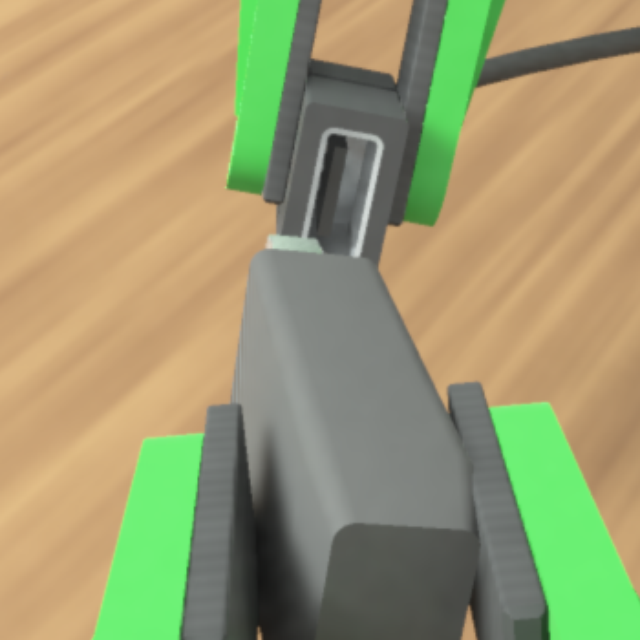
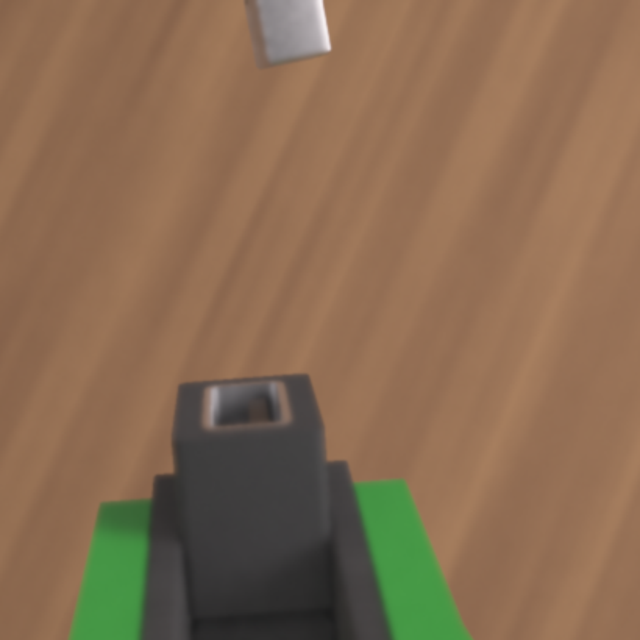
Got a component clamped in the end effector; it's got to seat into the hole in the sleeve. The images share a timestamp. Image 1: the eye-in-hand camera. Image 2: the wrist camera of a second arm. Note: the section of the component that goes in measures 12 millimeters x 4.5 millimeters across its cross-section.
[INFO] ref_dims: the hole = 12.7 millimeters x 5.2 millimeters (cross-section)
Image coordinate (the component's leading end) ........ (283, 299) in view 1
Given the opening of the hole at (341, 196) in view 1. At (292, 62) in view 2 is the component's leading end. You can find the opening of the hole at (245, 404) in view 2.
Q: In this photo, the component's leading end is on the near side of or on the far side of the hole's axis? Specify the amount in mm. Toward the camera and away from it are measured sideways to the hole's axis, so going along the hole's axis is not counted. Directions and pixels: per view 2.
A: 4 mm to the far side
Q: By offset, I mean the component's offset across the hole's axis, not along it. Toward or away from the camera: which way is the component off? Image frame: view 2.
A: Away from the camera
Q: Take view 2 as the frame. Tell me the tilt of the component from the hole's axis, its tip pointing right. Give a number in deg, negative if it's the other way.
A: 6.8
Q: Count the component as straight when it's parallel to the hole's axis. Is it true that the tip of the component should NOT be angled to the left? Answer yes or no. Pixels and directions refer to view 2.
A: no
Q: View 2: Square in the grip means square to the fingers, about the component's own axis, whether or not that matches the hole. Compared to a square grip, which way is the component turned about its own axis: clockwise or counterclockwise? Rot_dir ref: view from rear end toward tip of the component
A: Clockwise
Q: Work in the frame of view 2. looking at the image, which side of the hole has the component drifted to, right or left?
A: right
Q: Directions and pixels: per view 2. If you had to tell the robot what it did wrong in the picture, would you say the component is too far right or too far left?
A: I'd say it's too far right.
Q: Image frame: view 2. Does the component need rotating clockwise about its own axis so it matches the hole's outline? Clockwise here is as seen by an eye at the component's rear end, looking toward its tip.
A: Yes
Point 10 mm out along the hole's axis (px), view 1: (344, 224)
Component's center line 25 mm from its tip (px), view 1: (322, 424)
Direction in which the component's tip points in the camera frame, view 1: [-0.16, -0.37, 0.91]
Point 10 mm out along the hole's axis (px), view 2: (235, 272)
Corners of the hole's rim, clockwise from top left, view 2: (211, 388), (276, 382), (283, 422), (210, 428)
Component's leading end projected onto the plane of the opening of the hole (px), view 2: (314, 388)
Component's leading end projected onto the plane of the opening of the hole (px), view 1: (283, 218)
